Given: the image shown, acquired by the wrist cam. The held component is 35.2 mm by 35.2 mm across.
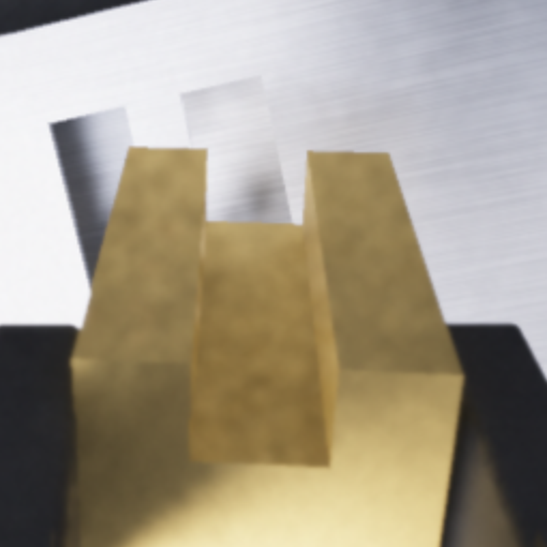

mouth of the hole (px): [176, 206]
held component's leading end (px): [252, 264]
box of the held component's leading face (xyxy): [128, 146, 388, 372]
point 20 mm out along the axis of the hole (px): [158, 231]
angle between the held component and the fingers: 7 degrees
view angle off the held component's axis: 27 degrees
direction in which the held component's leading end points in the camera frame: [0.09, -0.43, 0.90]
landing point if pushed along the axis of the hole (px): [268, 213]
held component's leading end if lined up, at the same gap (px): [141, 255]
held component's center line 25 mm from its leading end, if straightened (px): [236, 316]
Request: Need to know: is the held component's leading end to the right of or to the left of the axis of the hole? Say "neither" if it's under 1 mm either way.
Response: right
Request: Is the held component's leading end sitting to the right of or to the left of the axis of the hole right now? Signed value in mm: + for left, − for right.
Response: -16.1
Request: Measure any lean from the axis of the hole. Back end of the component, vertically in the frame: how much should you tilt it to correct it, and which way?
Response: 13°, up
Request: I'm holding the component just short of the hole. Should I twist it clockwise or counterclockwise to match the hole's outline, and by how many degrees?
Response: Counterclockwise, 15 degrees.
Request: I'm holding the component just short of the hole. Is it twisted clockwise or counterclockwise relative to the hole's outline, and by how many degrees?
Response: Clockwise, 15 degrees.
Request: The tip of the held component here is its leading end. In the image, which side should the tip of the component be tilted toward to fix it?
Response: Right
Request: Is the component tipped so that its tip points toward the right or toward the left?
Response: Its tip points toward the left.
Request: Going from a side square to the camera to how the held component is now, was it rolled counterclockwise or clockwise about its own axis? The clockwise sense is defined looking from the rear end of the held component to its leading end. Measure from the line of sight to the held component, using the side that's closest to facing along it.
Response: clockwise
